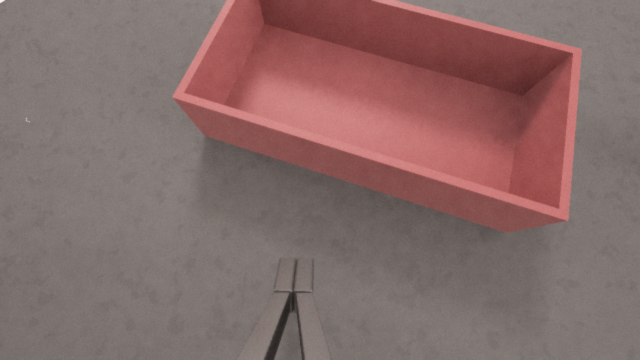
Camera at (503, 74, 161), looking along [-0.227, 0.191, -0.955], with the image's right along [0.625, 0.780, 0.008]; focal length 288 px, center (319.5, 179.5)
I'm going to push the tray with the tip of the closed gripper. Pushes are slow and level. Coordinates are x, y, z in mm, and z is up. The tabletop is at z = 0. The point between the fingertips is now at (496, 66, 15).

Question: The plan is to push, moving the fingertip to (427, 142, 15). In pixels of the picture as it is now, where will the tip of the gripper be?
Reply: (327, 88)

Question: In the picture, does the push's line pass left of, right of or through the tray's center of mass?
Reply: Left of it

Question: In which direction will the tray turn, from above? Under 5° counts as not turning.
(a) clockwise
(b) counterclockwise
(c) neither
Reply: a

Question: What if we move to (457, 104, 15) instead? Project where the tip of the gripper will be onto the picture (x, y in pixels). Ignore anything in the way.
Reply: (308, 163)

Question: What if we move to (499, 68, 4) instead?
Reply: (305, 271)
